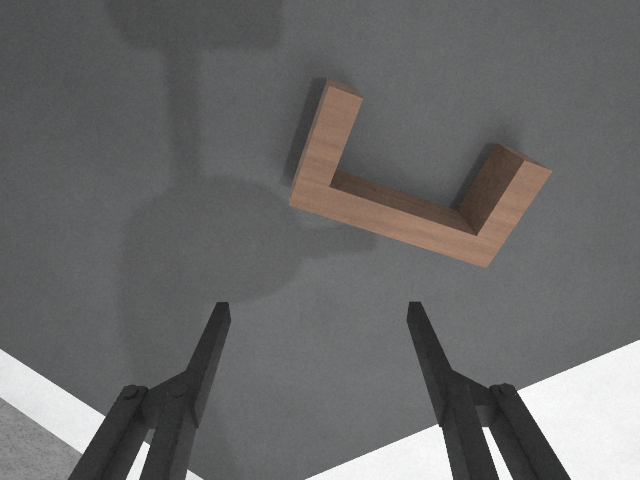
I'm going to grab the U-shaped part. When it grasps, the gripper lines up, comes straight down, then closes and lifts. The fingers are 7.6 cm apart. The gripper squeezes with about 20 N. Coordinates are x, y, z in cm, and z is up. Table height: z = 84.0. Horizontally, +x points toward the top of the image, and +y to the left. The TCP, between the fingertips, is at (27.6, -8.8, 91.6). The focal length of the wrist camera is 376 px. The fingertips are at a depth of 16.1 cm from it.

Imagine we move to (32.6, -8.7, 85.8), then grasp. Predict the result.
It's held firmly, and lifts cleanly.
